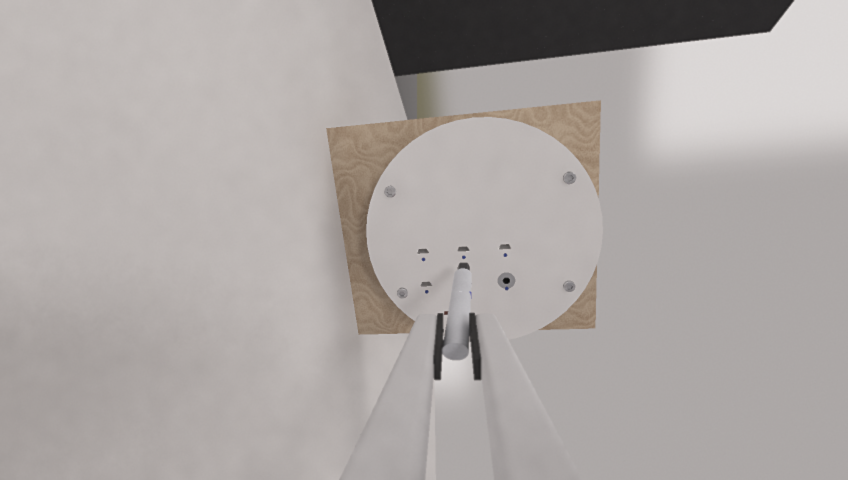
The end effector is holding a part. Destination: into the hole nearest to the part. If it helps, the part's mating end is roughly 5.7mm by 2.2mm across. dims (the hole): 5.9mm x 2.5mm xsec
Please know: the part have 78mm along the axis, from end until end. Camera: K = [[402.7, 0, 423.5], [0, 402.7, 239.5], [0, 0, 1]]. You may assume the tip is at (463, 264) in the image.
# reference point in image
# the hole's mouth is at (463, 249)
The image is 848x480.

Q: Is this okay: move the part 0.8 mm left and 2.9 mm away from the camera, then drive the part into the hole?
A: Not yet. That move goes the wrong way. Roll the part 3 deg counterclockwise, as seen from its tail end. Shift the part 0.8 mm left and 2.9 mm towards the camera. Then slide it straight in.
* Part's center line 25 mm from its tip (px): (461, 284)
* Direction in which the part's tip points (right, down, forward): [0.13, -0.26, 0.96]
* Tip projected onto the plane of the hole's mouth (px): (464, 254)
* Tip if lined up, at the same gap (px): (462, 258)
